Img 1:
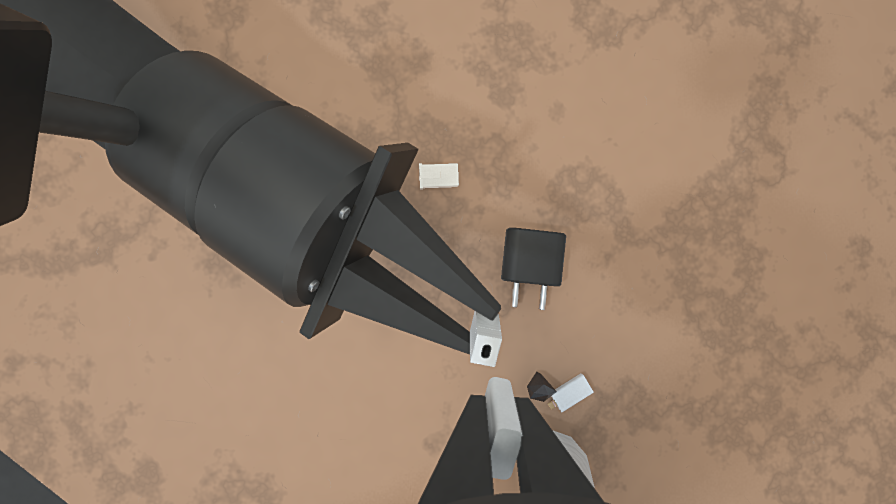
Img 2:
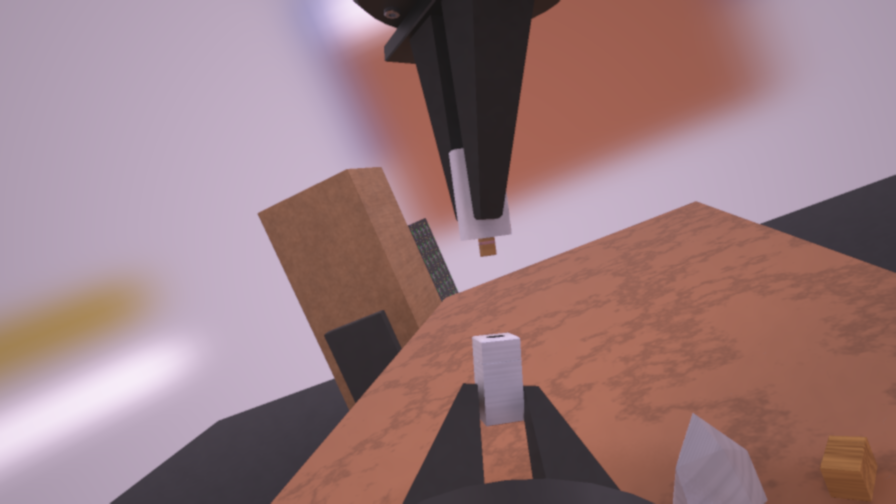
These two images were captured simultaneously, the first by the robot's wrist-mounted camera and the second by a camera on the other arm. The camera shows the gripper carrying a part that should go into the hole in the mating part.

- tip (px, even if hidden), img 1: (493, 390)
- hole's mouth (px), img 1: (486, 351)
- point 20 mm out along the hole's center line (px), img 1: (488, 383)
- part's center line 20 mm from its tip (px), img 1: (499, 428)
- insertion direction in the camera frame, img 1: [0.03, -0.33, 0.94]
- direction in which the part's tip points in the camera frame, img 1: [0.00, -0.27, 0.96]
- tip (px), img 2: (488, 255)
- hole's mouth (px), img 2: (495, 336)
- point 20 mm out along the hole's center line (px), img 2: (491, 267)
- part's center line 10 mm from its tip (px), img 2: (484, 221)
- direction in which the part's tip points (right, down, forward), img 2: [0.13, 0.99, 0.02]
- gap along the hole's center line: 23 mm
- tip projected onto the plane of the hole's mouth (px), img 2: (493, 335)
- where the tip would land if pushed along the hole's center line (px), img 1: (490, 351)

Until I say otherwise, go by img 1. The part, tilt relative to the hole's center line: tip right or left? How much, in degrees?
2° left

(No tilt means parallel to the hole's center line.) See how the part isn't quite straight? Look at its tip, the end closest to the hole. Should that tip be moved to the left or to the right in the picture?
Right

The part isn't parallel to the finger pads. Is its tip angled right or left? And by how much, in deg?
1° left

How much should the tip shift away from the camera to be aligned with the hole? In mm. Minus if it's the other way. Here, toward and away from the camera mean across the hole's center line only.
0

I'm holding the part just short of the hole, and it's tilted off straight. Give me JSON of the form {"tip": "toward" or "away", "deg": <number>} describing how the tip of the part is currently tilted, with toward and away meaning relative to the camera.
{"tip": "away", "deg": 3}

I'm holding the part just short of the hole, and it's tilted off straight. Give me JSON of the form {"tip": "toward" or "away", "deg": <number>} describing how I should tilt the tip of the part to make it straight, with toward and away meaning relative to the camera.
{"tip": "toward", "deg": 3}

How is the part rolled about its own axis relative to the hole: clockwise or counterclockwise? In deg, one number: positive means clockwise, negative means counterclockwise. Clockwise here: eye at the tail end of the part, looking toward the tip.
+2

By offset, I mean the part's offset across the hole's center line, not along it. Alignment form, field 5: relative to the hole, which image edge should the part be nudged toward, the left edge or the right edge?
Left edge

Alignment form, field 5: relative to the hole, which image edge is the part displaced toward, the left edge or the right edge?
Right edge

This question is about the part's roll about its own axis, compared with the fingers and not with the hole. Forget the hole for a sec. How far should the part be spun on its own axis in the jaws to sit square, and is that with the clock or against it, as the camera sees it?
10 degrees against the clock

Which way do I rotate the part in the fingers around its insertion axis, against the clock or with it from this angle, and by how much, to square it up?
Against the clock, 10°

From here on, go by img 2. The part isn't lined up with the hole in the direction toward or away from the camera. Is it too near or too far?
Too far
